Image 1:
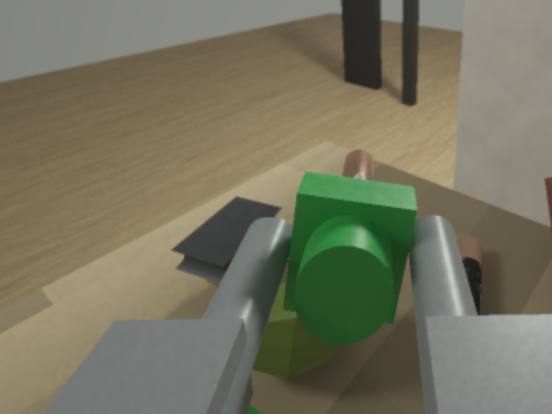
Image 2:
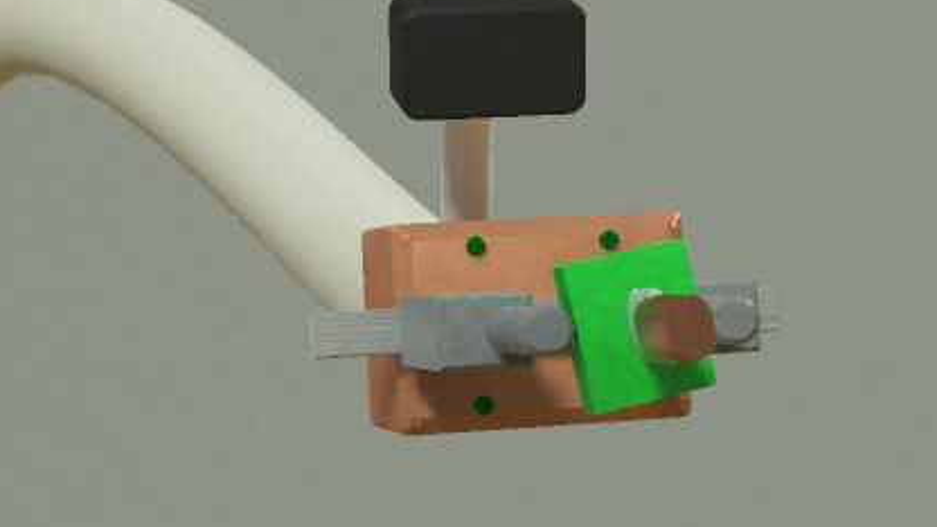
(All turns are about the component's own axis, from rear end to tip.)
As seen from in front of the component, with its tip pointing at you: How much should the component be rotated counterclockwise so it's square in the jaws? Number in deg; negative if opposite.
-10
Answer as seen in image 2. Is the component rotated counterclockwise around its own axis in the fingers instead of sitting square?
yes
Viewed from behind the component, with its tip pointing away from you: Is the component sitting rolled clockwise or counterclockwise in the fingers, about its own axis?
clockwise
